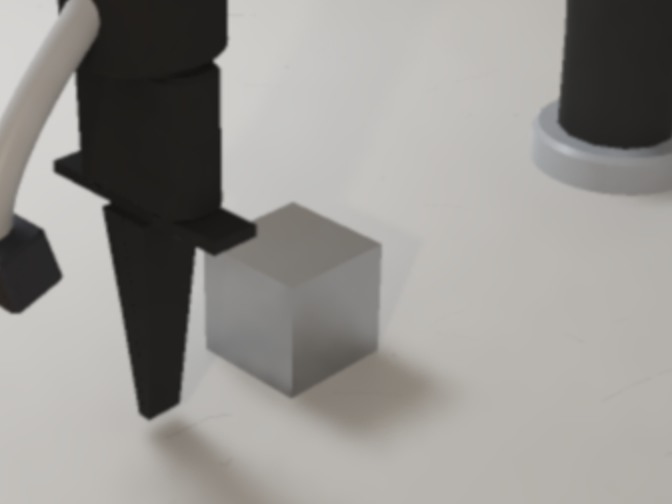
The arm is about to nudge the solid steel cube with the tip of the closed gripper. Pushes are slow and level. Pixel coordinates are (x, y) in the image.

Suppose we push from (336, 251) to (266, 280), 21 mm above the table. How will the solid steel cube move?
It slides, and turns counterclockwise by about 30° (seen from above).
